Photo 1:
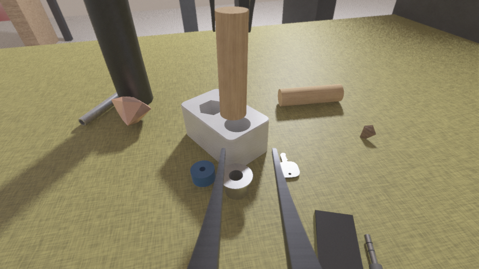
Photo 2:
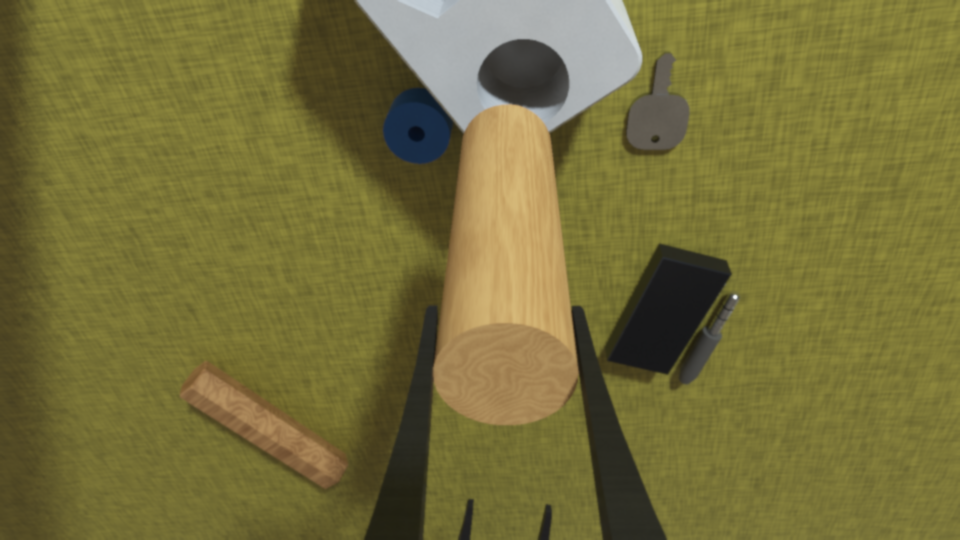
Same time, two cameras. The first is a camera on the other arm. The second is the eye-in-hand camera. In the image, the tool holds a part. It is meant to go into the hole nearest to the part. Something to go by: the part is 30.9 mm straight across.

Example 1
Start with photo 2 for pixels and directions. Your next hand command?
Move the part 4.6 mm to the right and 12.2 mm nearer to the camera. Then guide it straight in.
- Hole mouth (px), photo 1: (237, 124)
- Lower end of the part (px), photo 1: (233, 113)
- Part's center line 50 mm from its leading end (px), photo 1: (232, 72)
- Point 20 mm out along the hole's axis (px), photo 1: (236, 110)
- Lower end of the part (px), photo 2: (506, 146)
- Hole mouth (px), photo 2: (522, 85)
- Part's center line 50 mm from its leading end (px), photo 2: (506, 224)
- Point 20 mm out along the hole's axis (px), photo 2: (521, 108)
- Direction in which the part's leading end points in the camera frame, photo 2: [0.03, -0.60, 0.80]
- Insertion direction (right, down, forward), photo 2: [0.07, -0.61, 0.79]
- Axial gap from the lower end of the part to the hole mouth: 25.2 mm
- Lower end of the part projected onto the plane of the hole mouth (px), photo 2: (508, 115)
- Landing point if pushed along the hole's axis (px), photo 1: (234, 130)
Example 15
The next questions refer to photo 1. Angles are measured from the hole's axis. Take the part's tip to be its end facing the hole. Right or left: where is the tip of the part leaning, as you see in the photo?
left
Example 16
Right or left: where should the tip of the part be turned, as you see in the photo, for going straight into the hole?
right
